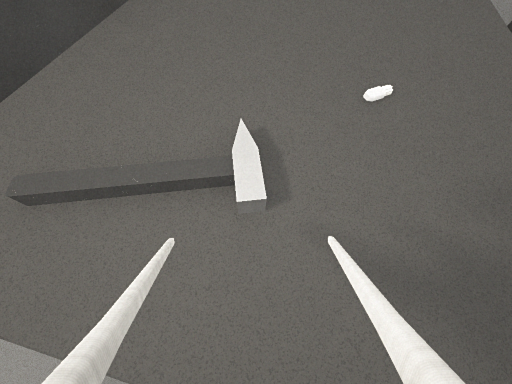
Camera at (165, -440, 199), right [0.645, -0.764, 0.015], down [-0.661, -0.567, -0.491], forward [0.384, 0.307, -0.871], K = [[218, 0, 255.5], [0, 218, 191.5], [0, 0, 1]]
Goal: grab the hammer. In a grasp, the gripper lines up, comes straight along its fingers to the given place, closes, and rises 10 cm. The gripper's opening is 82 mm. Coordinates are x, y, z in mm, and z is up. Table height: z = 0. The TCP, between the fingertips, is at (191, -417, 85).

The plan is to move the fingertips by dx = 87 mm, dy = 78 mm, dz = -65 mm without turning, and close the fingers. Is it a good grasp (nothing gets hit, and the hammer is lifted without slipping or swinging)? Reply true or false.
true

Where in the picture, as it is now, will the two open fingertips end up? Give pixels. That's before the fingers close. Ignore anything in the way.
(210, 150) and (288, 149)

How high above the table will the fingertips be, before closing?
20 mm

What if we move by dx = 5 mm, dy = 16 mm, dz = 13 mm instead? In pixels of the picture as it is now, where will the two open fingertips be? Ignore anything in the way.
(153, 206) and (314, 205)

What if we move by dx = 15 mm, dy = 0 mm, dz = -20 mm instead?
(202, 232) and (330, 231)

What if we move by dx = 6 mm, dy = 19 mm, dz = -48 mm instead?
(183, 237) and (291, 236)

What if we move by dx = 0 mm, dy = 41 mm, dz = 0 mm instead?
(128, 196) and (268, 195)
